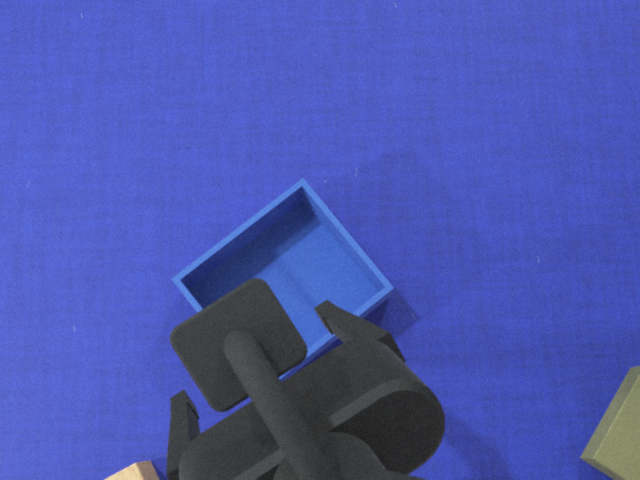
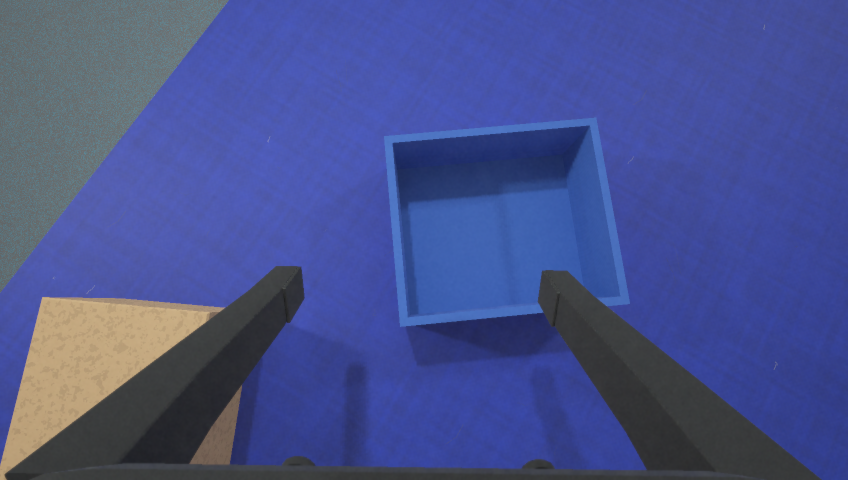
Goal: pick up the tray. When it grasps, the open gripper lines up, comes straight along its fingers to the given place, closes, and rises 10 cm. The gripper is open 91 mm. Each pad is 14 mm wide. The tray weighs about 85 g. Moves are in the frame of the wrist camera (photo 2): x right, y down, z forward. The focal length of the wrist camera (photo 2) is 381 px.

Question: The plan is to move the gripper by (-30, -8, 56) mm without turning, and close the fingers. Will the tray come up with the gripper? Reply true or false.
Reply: true

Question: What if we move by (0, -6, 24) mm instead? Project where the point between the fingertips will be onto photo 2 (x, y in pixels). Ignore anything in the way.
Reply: (421, 265)

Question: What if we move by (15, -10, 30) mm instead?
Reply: (454, 256)
